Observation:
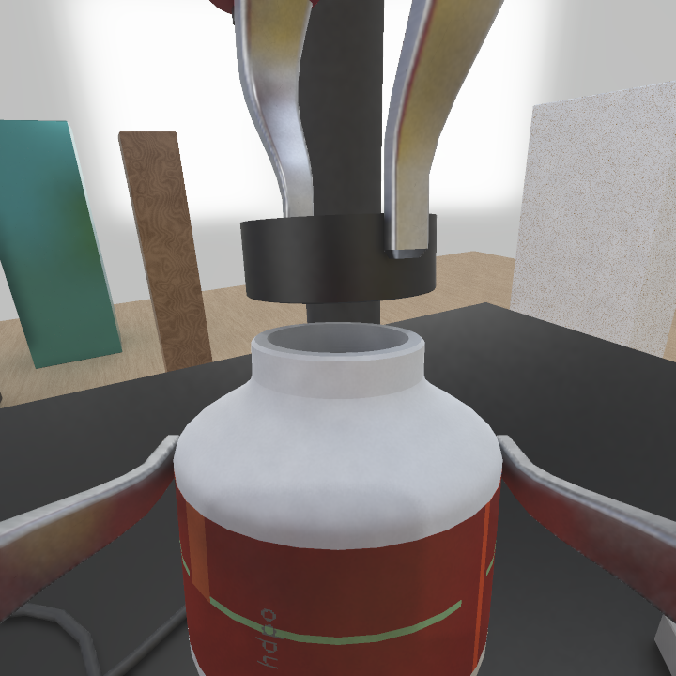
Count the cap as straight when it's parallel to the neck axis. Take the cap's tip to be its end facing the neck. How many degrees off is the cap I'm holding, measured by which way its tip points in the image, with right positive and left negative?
2°

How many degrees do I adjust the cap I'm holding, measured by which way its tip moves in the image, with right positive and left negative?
-2°

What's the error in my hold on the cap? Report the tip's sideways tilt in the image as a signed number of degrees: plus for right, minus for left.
2°

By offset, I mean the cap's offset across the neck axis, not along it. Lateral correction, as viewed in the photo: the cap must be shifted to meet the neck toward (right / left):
Left

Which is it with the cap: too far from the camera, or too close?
Too far from the camera, 4 mm.

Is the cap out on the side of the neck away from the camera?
Yes

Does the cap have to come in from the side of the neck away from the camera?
Yes
